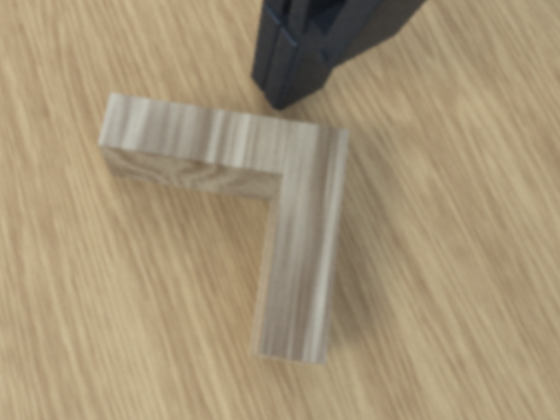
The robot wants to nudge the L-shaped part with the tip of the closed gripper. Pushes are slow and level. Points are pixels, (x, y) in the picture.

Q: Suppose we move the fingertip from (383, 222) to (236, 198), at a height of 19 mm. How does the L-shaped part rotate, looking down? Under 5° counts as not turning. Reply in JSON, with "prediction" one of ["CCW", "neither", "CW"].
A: {"prediction": "neither"}

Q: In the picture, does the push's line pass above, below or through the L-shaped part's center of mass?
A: Through it

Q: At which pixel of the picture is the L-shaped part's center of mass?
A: (250, 201)

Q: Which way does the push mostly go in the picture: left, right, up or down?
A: left
